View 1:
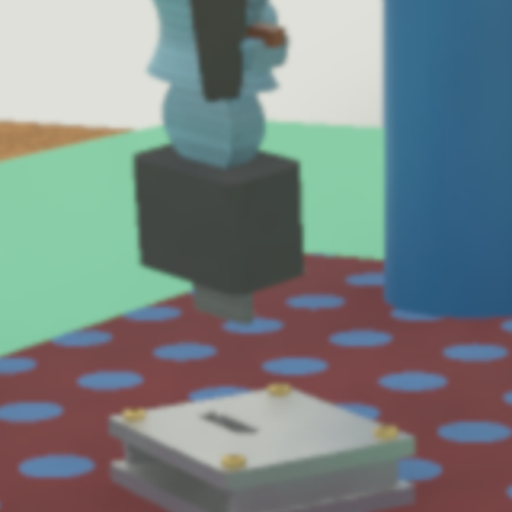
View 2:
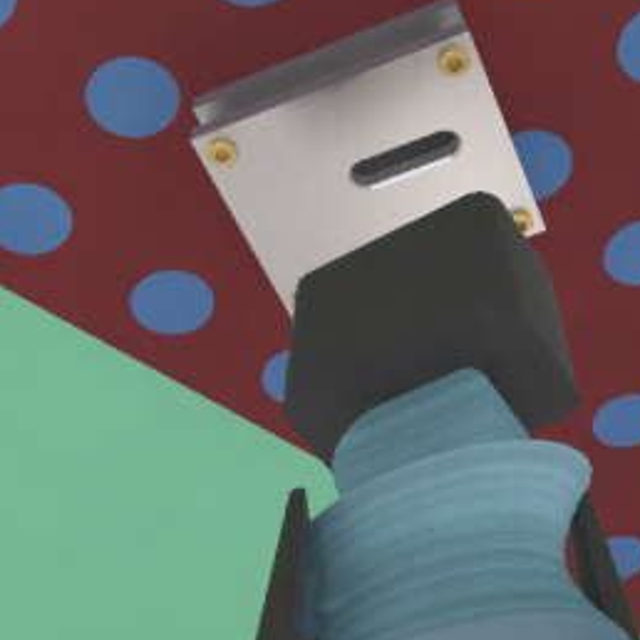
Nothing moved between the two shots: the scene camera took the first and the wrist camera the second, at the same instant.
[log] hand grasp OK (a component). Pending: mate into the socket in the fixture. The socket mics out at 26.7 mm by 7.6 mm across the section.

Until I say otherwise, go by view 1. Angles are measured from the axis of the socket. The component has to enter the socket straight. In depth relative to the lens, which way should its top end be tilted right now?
Away from the lens
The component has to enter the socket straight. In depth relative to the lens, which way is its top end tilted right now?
Toward the lens
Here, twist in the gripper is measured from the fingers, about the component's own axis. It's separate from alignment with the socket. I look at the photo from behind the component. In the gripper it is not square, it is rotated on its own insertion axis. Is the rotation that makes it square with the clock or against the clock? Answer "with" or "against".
with
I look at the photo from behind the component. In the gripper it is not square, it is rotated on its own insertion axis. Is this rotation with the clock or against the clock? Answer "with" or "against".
against
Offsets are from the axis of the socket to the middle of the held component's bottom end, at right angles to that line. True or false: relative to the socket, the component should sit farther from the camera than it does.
True
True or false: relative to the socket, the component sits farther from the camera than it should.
False
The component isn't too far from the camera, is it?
No, it isn't.
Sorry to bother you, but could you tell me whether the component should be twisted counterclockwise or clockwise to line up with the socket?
Clockwise
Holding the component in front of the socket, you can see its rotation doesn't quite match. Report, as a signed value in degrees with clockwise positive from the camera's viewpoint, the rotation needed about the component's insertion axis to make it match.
+11 degrees
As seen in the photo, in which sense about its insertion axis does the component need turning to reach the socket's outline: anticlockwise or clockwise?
clockwise
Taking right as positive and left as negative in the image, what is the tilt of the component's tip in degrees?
2°
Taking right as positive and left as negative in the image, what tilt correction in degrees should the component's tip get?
-2°
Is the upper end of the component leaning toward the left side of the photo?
Yes
